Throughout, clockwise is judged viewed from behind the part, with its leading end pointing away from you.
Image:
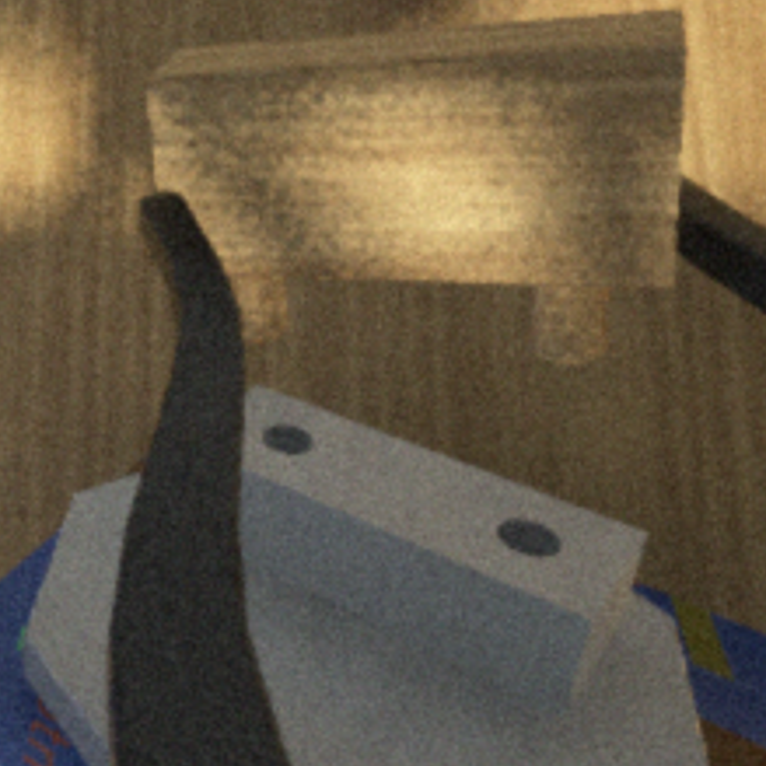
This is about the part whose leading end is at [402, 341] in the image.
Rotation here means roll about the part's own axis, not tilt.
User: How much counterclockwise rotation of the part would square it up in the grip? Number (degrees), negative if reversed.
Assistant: 29
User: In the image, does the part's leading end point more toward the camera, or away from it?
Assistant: Away
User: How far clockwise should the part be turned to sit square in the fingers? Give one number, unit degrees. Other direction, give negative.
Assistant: -29
